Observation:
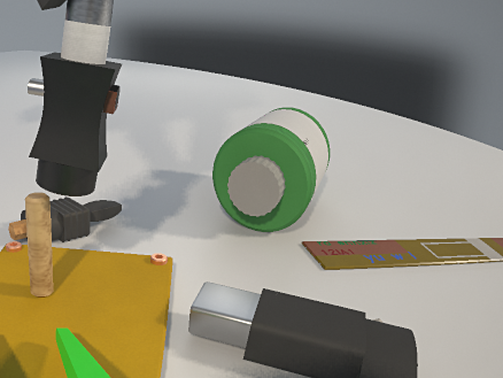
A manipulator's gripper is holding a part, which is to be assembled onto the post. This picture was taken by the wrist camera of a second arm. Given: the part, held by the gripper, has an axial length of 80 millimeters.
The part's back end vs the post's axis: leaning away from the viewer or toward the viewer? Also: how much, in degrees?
toward, 3°

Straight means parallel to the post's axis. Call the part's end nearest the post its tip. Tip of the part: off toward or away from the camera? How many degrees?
Away, 3°

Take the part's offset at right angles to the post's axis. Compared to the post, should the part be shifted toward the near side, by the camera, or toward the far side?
Toward the near side, 4 mm.

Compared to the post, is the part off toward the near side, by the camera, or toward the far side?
Toward the far side, 4 mm.

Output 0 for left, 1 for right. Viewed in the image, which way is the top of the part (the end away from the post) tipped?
1
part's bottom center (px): (65, 184)
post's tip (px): (37, 195)
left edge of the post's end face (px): (27, 195)
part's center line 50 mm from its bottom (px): (87, 27)
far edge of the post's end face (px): (37, 192)
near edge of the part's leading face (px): (66, 196)
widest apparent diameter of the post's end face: 19 px
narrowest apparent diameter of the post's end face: 6 px
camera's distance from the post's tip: 15.7 cm
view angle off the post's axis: 70°
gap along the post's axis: 2 mm
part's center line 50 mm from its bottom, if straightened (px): (56, 26)
